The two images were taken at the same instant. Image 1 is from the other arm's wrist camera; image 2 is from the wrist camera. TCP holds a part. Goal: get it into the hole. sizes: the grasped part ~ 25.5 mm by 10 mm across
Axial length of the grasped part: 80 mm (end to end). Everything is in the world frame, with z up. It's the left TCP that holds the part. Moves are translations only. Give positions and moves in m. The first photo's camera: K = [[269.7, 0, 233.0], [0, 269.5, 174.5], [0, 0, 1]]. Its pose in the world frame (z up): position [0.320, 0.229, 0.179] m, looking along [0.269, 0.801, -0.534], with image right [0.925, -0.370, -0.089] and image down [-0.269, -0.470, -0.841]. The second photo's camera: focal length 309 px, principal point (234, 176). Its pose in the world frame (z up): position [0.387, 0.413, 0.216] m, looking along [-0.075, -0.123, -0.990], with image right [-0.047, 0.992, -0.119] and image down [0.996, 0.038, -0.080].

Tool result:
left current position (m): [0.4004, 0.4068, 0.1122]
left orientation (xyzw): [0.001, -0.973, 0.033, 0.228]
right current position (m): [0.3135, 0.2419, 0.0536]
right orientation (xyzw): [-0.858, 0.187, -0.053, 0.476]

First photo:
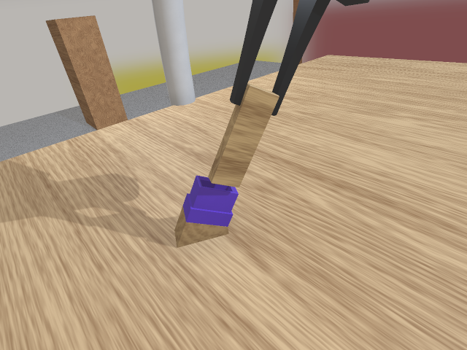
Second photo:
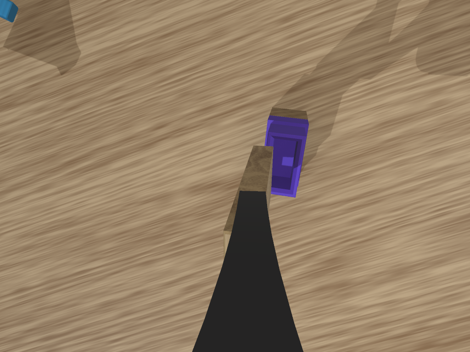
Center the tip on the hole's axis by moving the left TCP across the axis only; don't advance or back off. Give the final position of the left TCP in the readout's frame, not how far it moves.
[0.4012, 0.4167, 0.1123]

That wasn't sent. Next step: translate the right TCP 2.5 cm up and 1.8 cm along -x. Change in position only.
[-0.0180, 0.0000, 0.0250]
